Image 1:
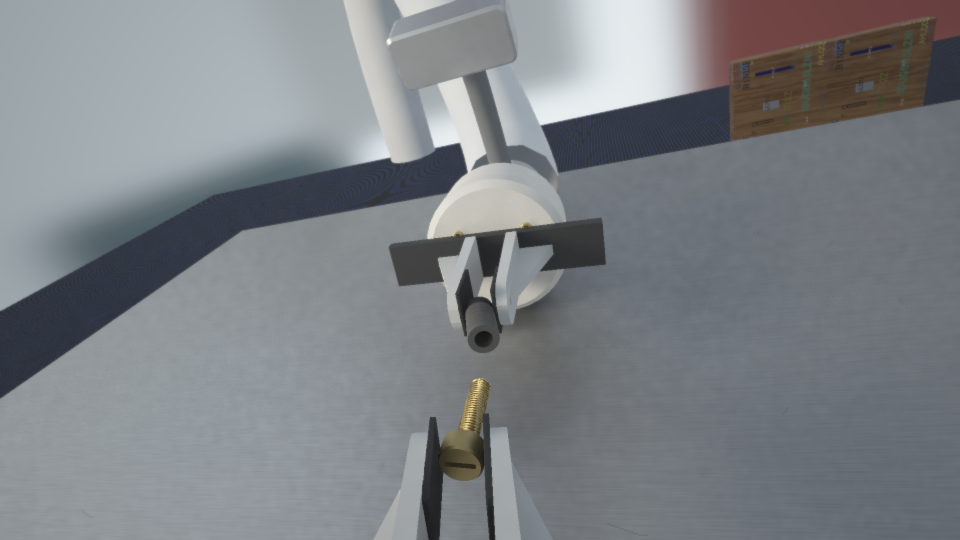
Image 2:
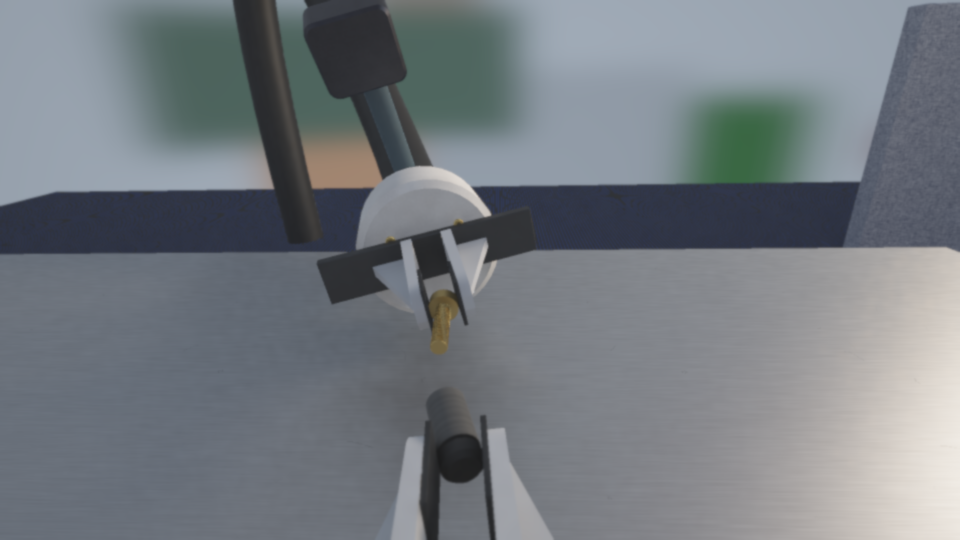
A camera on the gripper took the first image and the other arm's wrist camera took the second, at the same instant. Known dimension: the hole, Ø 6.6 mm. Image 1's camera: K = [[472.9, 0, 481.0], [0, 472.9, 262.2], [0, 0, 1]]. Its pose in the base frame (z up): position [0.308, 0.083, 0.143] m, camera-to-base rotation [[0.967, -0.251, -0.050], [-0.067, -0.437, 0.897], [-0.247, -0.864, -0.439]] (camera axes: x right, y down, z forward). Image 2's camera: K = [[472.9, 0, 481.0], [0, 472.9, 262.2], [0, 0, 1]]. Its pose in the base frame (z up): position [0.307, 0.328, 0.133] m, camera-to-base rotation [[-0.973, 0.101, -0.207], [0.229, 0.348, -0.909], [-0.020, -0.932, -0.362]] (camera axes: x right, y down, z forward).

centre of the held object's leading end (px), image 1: (481, 385)
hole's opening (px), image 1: (483, 339)
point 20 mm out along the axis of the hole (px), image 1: (488, 373)
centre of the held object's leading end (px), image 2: (438, 347)
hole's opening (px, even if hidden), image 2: (445, 402)
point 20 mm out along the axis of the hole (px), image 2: (433, 360)
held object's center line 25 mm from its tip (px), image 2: (443, 307)
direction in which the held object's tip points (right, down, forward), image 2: [0.01, 0.45, -0.89]
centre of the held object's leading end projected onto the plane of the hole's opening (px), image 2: (454, 399)
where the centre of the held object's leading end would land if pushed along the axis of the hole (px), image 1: (475, 340)
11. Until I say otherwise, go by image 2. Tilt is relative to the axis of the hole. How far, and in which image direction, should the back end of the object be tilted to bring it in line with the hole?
14° to the left
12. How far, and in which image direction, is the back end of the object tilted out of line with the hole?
14° to the right
